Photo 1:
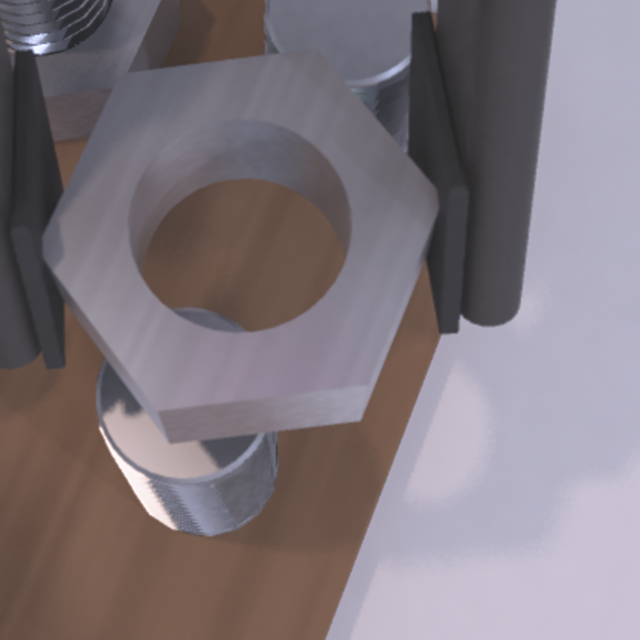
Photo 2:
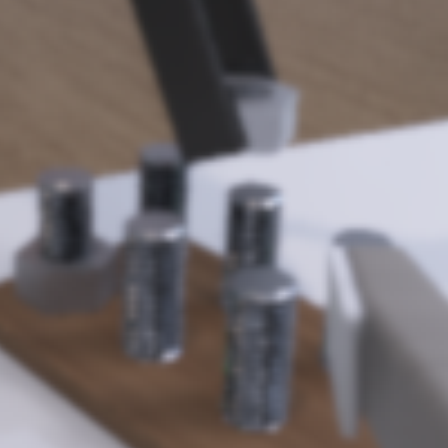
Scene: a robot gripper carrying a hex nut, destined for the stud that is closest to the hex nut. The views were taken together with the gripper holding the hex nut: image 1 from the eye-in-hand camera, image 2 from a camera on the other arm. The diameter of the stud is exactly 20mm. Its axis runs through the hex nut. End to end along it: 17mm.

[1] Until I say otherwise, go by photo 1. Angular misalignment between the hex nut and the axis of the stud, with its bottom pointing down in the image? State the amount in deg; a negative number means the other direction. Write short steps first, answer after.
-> Bottom at [244, 274]
10 mm back along its center line: [241, 245]
If it were straight, that would be at [241, 245]
The difference has a component of 0.0 px down in the image
At about 10.2 px/mm, that's 0.0 / 10.2 = 0.0 mm
Its upper end leans asin(0.0 / 10) = 0° that way
Answer: 0

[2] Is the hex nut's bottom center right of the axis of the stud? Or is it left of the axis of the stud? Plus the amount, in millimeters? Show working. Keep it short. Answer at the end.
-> Bottom at [244, 274], stud at [184, 393]
Gap along the axis ≈ 15.7 mm
Pushed straight on, it lands at [247, 312]
Its miss has a component of 64.3 px right
Scale that way ≈ 9.27 px/mm
Offset = 64.3 / 9.27 = 6.9 mm
Answer: 6.9 mm right

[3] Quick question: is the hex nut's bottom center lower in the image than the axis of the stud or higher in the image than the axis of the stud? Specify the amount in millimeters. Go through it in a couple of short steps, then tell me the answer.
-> Bottom at [244, 274], stud at [184, 393]
Gap along the axis ≈ 15.7 mm
Pushed straight on, it lands at [247, 312]
Its miss has a component of 79.4 px up in the image
Scale that way ≈ 9.11 px/mm
Offset = 79.4 / 9.11 = 8.7 mm
Answer: 8.7 mm higher

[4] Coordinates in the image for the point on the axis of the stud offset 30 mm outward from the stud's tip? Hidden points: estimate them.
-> [164, 326]

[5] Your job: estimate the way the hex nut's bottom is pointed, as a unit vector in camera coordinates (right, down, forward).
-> [0.07, 0.34, 0.94]

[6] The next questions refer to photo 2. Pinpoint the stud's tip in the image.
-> [255, 192]

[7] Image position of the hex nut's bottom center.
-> [242, 138]

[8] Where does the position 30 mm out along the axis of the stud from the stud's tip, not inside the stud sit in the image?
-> [260, 107]

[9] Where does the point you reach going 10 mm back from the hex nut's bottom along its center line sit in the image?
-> [243, 110]

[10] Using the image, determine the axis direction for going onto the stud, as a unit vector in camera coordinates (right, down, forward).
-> [-0.06, 0.91, 0.41]

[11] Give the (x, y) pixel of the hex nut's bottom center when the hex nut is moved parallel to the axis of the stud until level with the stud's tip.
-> [239, 180]
